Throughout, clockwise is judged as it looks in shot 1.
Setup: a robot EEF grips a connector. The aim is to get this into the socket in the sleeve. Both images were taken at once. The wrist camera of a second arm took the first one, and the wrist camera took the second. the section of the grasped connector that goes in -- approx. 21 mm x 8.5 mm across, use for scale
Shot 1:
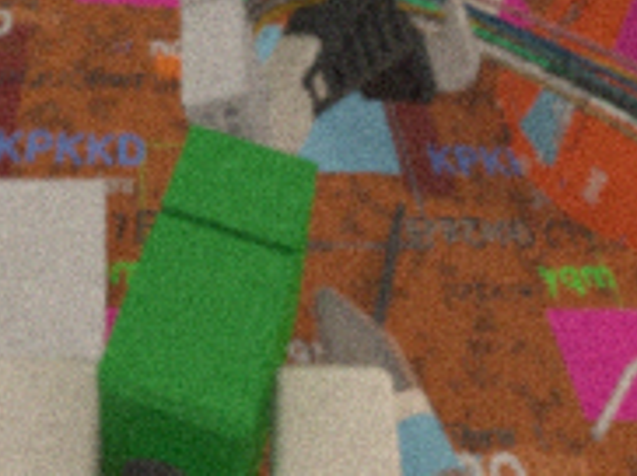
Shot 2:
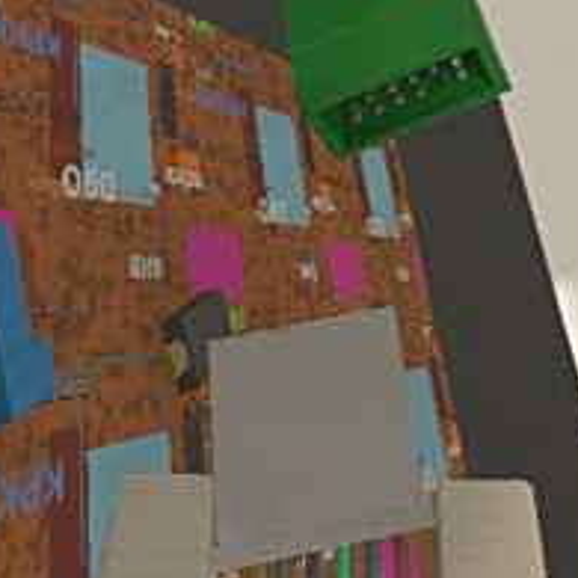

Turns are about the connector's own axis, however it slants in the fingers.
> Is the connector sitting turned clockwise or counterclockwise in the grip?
clockwise

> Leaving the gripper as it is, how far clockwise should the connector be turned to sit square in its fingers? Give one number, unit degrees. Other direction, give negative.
-4.3
